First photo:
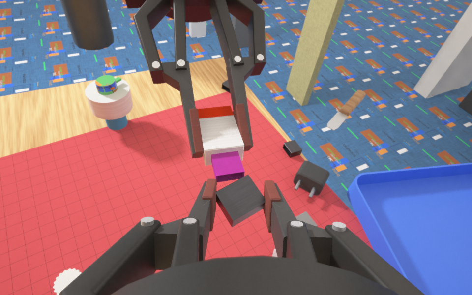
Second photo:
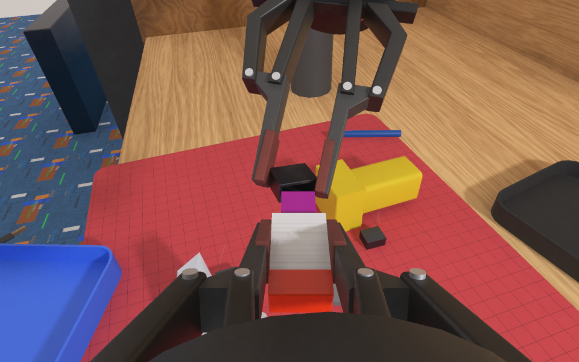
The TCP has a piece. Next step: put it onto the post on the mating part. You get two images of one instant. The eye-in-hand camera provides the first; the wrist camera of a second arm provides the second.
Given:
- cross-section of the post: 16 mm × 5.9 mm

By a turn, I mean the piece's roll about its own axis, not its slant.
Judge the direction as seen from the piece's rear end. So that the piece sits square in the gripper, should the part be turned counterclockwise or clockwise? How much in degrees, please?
counterclockwise, 3°
